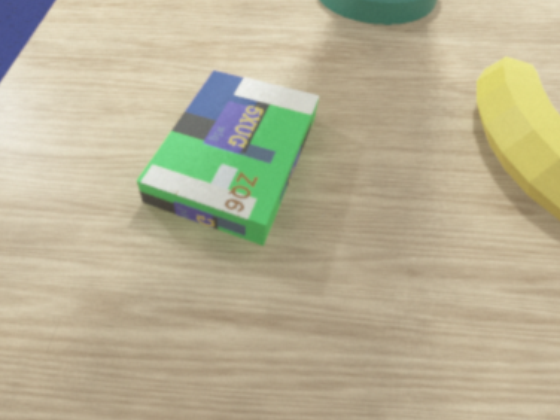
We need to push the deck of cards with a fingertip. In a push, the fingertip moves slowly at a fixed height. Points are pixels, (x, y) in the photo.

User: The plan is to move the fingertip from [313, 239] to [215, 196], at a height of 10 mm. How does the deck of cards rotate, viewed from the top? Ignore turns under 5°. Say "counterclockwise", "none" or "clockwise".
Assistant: clockwise

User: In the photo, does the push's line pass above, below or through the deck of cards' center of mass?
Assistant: Below it

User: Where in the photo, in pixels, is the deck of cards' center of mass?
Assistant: [235, 146]

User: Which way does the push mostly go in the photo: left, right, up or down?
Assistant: left
